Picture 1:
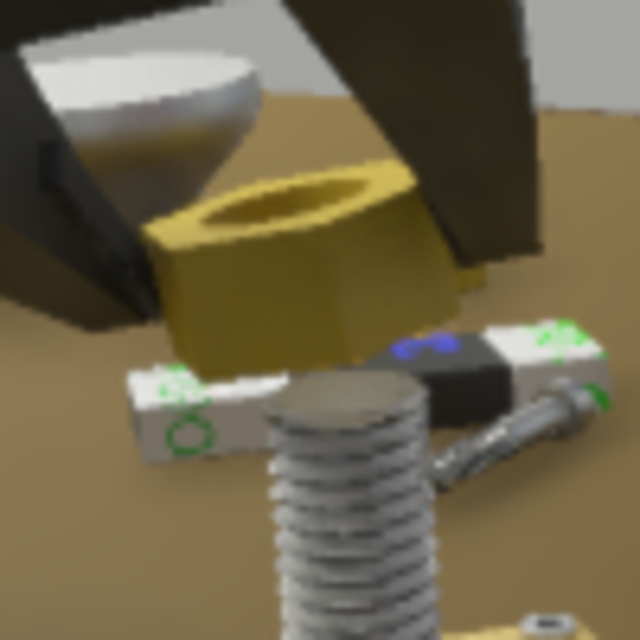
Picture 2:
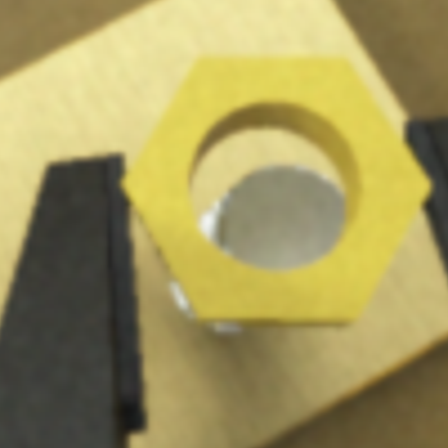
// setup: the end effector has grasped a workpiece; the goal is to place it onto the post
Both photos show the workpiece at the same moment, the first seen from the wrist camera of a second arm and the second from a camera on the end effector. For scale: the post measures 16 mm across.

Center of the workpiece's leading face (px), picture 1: (313, 337)
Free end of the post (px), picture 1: (345, 391)
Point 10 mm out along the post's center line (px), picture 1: (338, 290)
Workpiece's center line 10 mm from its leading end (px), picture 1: (292, 239)
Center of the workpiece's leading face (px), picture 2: (266, 204)
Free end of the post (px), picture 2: (289, 230)
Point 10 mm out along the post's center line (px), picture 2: (309, 216)
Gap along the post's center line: 5 mm
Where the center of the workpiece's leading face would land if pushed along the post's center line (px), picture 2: (258, 211)
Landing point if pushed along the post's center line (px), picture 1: (317, 385)

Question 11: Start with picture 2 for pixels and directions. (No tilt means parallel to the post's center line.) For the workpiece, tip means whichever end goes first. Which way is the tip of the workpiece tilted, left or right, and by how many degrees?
Right, 8 degrees

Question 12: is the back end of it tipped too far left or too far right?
left

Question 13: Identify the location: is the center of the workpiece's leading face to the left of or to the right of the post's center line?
Left

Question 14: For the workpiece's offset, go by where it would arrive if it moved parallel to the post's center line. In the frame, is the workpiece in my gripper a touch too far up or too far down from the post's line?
up
